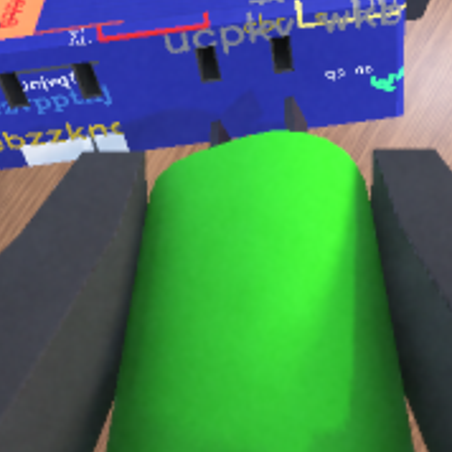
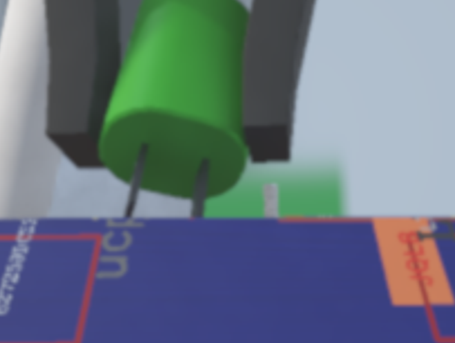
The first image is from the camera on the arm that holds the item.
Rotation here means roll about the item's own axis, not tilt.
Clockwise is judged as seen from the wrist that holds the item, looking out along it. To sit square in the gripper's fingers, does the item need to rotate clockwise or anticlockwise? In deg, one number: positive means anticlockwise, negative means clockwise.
-23
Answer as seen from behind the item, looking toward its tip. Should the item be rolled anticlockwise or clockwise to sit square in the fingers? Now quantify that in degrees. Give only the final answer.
clockwise, 23 degrees
